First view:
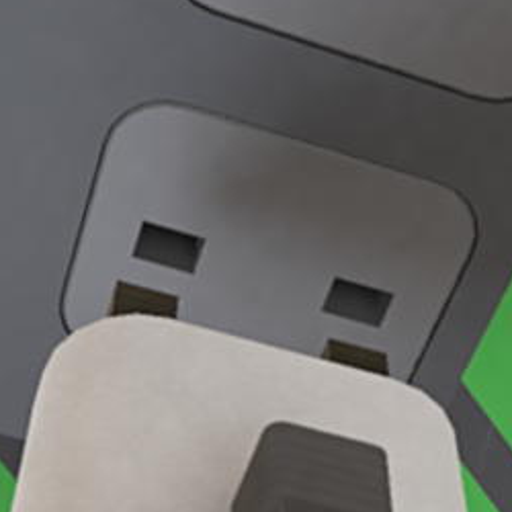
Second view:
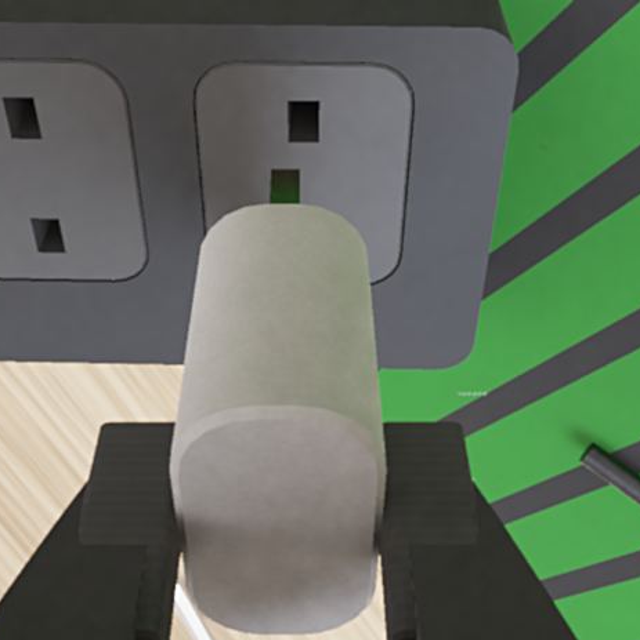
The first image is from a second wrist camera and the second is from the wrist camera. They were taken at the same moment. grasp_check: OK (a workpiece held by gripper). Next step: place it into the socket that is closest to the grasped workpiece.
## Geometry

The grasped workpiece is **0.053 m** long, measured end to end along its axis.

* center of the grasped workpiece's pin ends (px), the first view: x=248, y=329
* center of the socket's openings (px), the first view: x=264, y=275
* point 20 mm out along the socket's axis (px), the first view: x=261, y=380
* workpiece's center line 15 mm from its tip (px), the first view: x=246, y=423
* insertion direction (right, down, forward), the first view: [0.01, -0.62, 0.78]
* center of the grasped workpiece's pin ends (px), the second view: x=286, y=249
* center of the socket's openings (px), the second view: x=303, y=183
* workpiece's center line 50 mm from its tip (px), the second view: x=280, y=515
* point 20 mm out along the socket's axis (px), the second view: x=299, y=258
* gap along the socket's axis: 0.0149 m
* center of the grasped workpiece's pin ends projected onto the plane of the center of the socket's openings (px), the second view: x=290, y=195
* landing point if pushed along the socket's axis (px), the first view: x=251, y=254
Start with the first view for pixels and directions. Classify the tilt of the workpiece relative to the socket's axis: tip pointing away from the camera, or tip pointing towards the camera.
towards
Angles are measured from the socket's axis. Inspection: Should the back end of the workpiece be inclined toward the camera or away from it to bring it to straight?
The back end should be inclined 2° toward the camera.
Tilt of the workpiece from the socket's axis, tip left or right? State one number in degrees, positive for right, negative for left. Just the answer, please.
0
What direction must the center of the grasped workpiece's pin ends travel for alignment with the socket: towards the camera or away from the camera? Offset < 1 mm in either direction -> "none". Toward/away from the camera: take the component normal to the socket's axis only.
away
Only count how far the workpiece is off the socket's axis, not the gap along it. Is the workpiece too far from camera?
No
